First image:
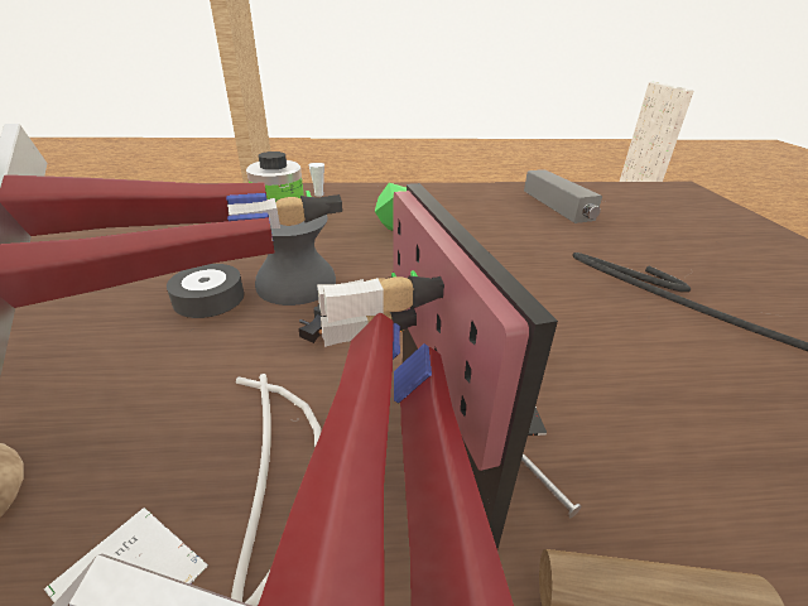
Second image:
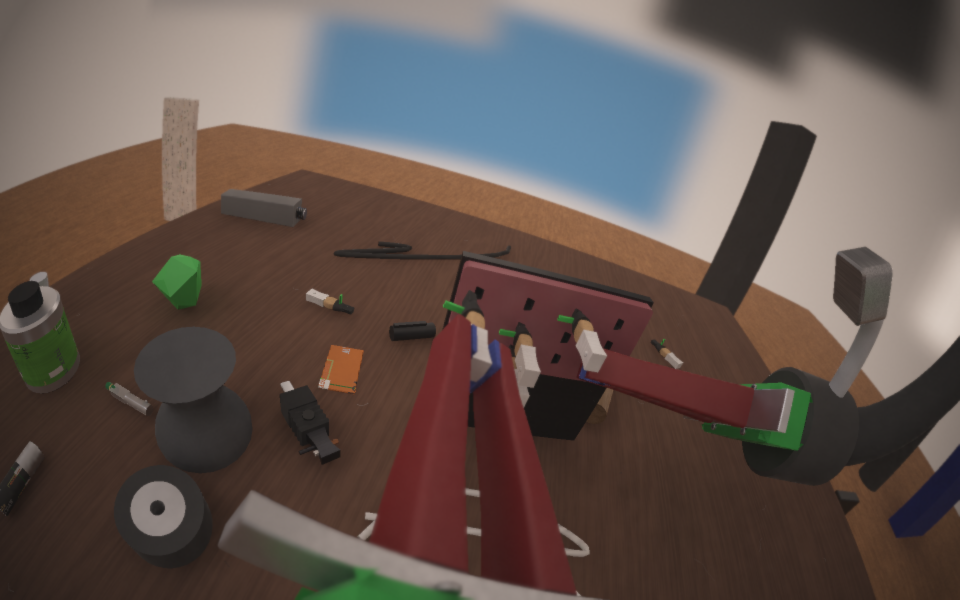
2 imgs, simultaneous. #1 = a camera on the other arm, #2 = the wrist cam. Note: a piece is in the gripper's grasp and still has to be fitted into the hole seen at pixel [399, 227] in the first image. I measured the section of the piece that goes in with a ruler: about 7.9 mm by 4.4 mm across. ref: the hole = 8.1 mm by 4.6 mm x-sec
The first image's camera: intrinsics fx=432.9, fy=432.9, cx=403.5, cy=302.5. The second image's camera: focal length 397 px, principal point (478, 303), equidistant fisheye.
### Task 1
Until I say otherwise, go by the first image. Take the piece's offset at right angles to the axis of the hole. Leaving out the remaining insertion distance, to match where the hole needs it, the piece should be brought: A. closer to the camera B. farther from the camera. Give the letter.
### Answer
A
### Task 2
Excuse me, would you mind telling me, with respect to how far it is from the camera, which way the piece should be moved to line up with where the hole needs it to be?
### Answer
Nearer the camera
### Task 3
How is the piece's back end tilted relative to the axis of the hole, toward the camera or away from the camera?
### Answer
toward
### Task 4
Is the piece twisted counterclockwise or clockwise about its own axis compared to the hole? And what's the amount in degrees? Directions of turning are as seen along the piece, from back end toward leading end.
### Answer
clockwise, 13 deg
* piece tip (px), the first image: (341, 204)
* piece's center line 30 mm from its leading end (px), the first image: (272, 214)
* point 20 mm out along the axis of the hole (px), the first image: (356, 232)
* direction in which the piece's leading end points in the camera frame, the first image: [0.94, -0.20, 0.27]
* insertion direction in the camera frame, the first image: [0.96, -0.14, 0.25]
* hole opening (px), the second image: (478, 293)
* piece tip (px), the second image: (469, 297)
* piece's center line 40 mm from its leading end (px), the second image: (474, 357)
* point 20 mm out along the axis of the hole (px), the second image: (479, 314)
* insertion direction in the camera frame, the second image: [-0.02, -0.52, 0.86]
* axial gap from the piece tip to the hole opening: 25 mm
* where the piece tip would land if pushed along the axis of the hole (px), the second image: (469, 272)
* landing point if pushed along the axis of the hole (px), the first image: (395, 199)
